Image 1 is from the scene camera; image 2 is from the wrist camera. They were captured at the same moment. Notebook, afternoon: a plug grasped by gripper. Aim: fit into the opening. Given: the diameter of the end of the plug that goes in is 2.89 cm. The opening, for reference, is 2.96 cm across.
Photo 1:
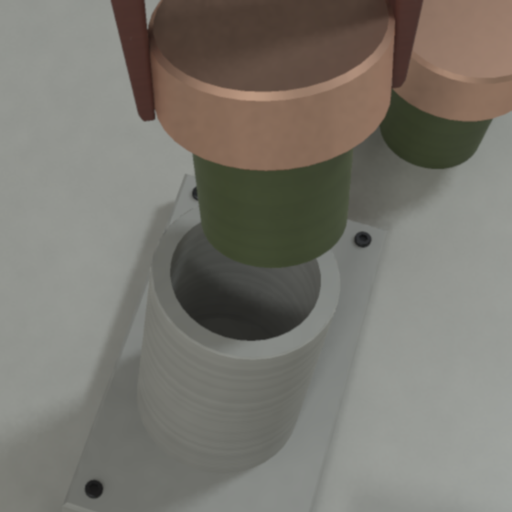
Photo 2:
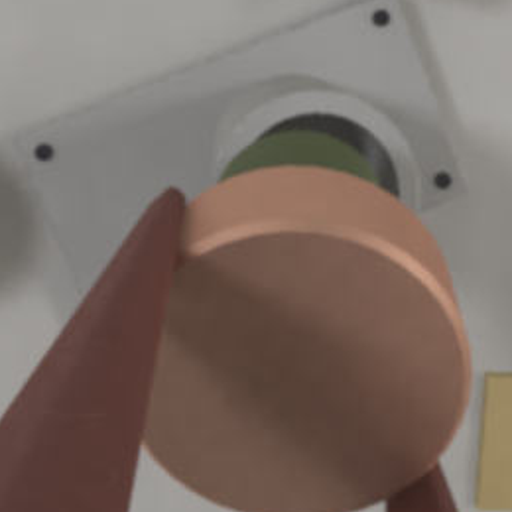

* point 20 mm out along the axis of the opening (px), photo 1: (257, 218)
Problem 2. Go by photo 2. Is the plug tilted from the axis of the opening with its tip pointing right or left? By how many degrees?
right, 5°
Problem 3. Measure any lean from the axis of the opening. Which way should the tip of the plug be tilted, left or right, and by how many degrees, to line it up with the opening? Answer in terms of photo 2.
Left, 5 degrees
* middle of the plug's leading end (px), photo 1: (273, 216)
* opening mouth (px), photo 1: (245, 274)
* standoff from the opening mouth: 16.4 mm
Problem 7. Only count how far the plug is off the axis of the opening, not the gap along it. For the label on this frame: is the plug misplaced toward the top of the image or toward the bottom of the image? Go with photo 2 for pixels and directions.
Top
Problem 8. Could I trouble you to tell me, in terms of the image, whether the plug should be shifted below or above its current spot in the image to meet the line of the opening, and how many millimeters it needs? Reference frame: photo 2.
Below, 0.8 mm
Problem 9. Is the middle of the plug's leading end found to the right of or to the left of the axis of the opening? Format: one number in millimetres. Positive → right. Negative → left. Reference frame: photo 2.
-4.5
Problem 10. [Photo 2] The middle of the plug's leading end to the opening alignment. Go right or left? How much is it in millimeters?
right, 4.5 mm
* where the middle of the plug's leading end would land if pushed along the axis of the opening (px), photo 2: (291, 191)
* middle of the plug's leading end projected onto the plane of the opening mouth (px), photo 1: (262, 262)
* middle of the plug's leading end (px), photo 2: (298, 210)
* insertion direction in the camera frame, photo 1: [0.01, 0.52, 0.85]
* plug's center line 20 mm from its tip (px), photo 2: (297, 273)
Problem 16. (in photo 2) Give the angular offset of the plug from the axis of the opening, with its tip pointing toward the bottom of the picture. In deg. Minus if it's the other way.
-14
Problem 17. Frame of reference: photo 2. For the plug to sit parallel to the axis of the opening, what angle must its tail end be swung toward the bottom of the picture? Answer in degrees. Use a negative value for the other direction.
-14
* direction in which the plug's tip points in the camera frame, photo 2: [0.02, -0.32, 0.95]
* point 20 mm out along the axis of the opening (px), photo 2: (330, 219)
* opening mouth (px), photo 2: (316, 195)
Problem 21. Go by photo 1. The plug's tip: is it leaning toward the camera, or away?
toward
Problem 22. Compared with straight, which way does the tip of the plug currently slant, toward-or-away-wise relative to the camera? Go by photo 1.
Toward the camera
